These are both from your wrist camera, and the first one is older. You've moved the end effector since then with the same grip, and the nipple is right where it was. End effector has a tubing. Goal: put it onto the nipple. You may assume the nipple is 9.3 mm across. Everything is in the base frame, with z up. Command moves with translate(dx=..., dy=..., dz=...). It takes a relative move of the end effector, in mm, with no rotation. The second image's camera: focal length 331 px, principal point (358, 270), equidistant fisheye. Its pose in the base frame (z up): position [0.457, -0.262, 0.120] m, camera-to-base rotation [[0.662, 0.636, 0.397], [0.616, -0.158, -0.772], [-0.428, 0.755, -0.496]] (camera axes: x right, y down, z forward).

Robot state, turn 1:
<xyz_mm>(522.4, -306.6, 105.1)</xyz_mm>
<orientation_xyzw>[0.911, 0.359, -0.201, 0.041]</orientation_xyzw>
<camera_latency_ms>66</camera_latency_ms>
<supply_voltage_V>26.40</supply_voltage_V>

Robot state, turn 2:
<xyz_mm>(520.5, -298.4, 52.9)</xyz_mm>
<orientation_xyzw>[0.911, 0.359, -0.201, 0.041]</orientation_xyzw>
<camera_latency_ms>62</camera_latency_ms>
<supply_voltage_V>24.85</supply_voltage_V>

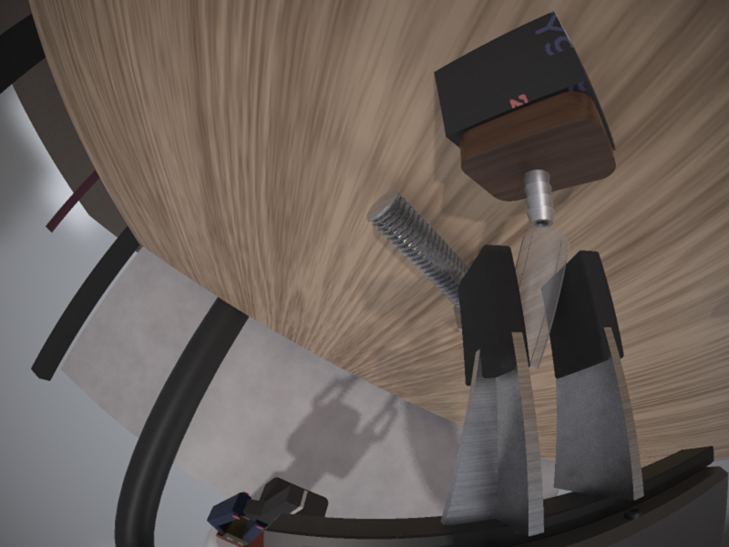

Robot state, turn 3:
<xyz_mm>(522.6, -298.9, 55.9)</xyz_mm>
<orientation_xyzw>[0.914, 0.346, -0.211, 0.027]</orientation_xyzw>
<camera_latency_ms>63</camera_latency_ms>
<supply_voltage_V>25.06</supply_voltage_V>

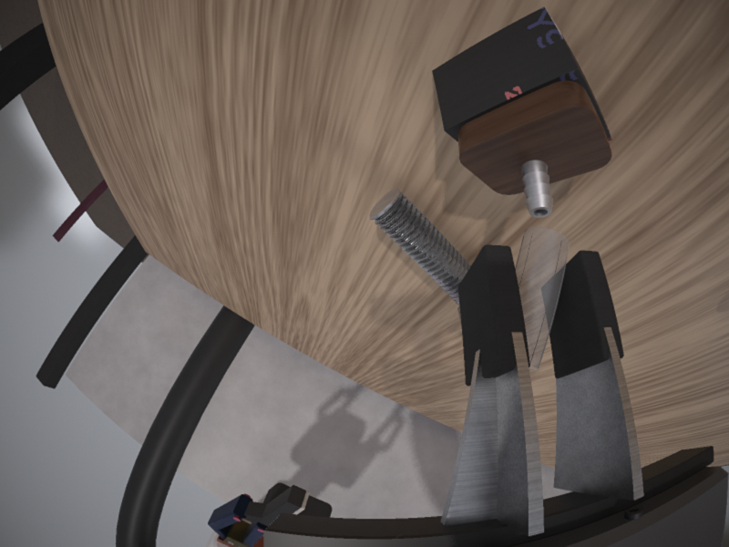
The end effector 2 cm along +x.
translate(dx=20.0, dy=0.0, dz=0.0)
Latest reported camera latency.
63 ms
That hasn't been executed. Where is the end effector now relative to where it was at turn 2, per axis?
(2.1, -0.5, 3.0)
